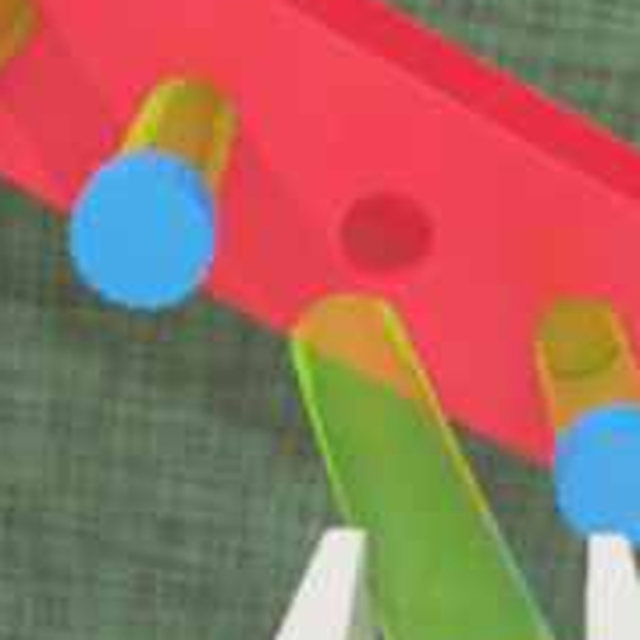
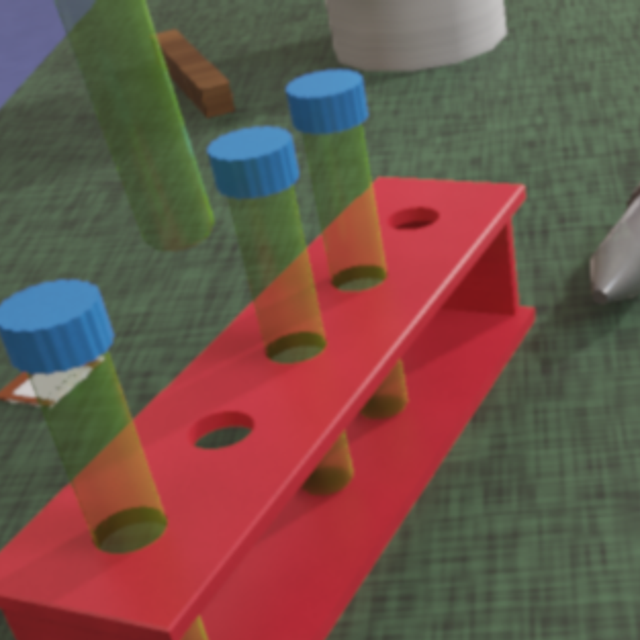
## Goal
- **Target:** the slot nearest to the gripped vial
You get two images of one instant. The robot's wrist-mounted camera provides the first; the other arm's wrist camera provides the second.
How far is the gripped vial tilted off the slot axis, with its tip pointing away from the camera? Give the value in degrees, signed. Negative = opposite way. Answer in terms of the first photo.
-1
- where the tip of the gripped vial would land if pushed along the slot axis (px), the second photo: (230, 414)
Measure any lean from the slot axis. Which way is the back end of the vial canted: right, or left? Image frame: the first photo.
It's canted right.
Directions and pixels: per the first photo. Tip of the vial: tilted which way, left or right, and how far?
10° to the left
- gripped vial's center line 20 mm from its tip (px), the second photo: (142, 125)
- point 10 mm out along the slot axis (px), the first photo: (387, 264)
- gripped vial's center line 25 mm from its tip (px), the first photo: (389, 451)
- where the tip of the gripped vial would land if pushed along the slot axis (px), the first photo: (350, 224)
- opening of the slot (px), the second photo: (220, 430)
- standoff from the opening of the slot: 37 mm
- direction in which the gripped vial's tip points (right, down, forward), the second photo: [0.10, 0.64, 0.76]
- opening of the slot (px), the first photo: (386, 237)
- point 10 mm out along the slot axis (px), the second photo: (207, 384)
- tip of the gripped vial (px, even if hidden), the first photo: (346, 339)
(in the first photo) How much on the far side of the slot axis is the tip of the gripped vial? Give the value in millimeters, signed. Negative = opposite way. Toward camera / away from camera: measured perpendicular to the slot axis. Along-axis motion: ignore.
-2
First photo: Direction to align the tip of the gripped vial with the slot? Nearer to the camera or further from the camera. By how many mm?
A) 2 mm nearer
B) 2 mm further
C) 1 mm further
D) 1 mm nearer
B
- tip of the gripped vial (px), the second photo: (179, 231)
